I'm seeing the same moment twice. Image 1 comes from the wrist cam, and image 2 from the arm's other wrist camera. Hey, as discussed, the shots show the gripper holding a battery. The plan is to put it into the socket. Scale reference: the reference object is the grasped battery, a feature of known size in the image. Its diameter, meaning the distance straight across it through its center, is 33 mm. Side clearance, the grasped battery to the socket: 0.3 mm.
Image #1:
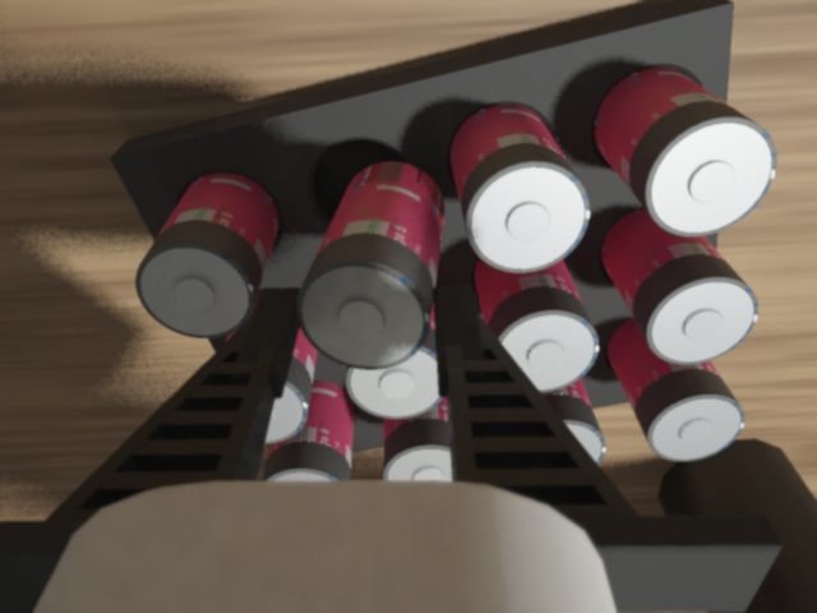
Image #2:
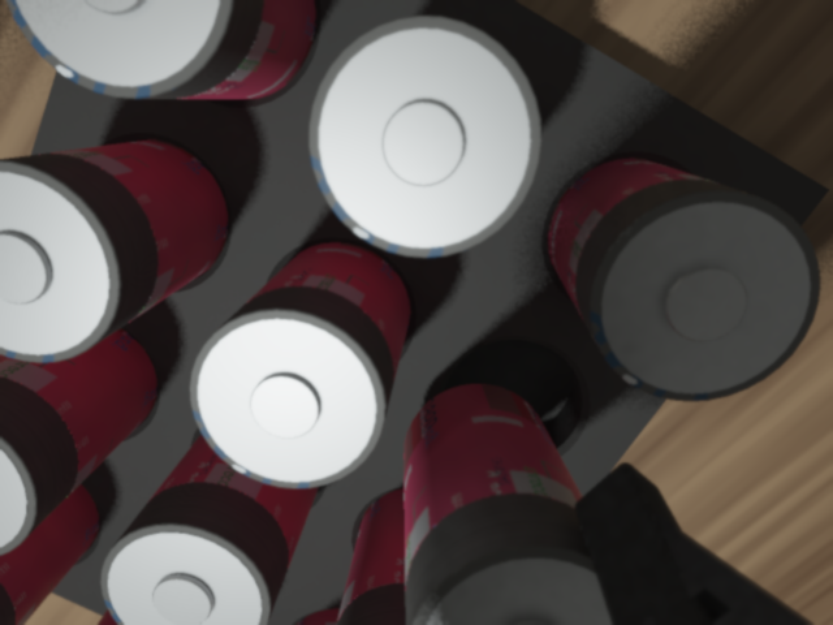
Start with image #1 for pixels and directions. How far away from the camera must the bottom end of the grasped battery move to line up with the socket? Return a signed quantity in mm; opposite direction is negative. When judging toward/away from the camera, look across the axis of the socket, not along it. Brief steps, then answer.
Image #1: tip at [394, 209], socket at [362, 189]
Image #2: tip at [475, 451], socket at [512, 406]
Let g be the gap along the axis, d the offset away from image #1's camera, and s the offset to the right in image #1
s ≈ 10.8 mm
In image #1 it looks 5.4 mm out along the axis: 0.41 g + 0.91 d - 0.06 s = 5.4
In image #2 it looks 8.8 mm out along the axis: 0.47 g - 0.73 d + 0.49 s = 8.8
Solving: g = 10.5 mm, d = 1.9 mm
Answer: -1.9
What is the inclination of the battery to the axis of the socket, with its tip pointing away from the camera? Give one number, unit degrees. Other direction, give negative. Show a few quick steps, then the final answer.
Tip at [394, 209]
50 mm back along its center line: [369, 294]
If it were straight, that would be at [396, 296]
The difference has a component of 0.0 px nearer to the camera
At about 3.22 px/mm, that's 0.0 / 3.22 = 0.0 mm
Its back end leans asin(0.0 / 50) = 0° that way
Answer: 0
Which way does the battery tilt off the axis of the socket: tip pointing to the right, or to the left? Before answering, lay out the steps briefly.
Tip at [394, 209]
50 mm back along its center line: [369, 294]
If it were straight, that would be at [396, 296]
The difference has a component of 26.7 px to the left
At about 3.89 px/mm, that's 26.7 / 3.89 = 6.9 mm
Its back end leans asin(6.9 / 50) = 8° that way, so its tip points to the right
Answer: Right
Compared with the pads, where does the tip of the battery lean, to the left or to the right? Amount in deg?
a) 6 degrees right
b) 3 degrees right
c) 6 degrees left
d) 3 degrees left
a
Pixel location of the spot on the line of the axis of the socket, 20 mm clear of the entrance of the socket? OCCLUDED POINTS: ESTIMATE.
[359, 216]
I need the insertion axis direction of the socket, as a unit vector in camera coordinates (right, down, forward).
[-0.03, -0.57, 0.82]
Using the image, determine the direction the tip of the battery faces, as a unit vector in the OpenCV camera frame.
[0.11, -0.57, 0.82]
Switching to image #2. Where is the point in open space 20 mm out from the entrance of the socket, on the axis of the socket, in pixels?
[520, 451]
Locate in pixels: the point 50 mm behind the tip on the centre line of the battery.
[514, 599]
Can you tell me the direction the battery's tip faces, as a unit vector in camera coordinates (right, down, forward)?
[-0.03, -0.23, 0.97]
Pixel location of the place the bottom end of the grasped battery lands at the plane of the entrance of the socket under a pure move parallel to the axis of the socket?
[474, 428]
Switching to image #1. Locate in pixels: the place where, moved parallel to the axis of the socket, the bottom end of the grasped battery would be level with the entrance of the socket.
[394, 196]
